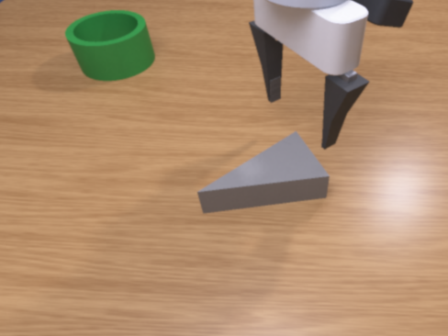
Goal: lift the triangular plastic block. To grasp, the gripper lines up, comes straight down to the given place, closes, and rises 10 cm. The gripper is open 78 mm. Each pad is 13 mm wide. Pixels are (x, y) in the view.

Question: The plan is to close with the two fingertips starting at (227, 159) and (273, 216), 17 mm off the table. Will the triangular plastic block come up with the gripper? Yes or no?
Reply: Yes
